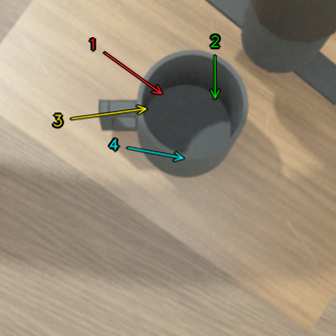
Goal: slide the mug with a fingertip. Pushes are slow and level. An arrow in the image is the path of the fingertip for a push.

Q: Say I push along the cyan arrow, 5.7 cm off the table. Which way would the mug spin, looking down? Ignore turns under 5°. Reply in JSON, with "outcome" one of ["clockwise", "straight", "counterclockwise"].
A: {"outcome": "counterclockwise"}

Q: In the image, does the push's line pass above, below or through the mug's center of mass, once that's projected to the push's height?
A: Below it

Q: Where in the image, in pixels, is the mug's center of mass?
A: (180, 119)

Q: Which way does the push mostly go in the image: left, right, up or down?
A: right
